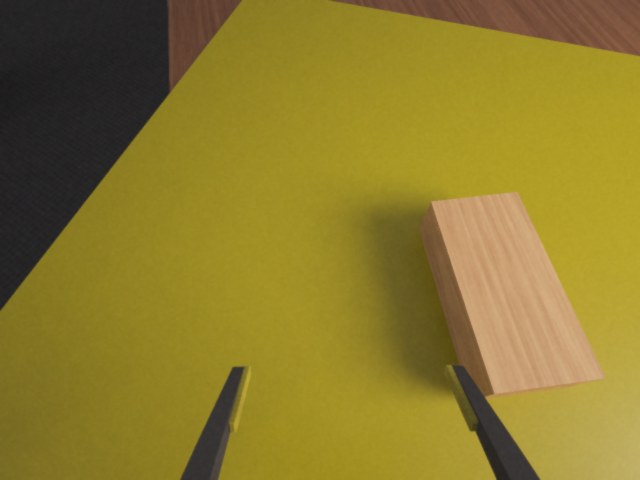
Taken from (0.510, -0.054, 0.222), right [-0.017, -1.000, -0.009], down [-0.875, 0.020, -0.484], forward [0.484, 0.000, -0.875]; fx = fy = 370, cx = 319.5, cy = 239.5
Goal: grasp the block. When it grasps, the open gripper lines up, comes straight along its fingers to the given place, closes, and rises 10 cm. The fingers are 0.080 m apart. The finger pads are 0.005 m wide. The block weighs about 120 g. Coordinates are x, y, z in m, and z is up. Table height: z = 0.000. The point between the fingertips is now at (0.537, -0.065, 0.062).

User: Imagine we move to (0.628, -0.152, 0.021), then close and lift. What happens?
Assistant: It's held firmly, and lifts cleanly.

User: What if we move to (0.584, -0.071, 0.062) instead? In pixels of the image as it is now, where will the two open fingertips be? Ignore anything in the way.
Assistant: (270, 266) and (439, 265)

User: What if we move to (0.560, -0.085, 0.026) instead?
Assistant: (303, 337) and (455, 336)

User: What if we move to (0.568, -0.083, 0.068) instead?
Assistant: (295, 293) and (477, 292)
